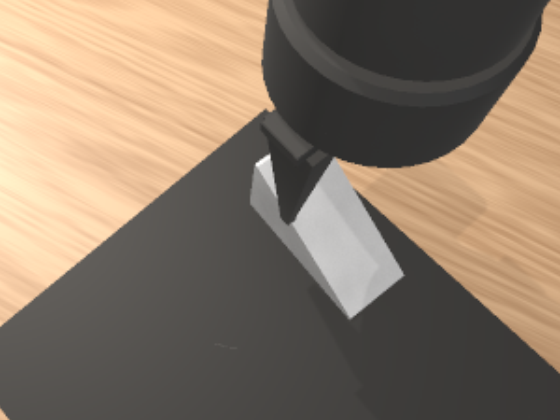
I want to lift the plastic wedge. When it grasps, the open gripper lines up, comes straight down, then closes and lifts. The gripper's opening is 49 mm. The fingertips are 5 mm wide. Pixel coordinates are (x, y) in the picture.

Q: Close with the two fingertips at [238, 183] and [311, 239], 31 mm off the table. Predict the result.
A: It slips out as the fingers close.
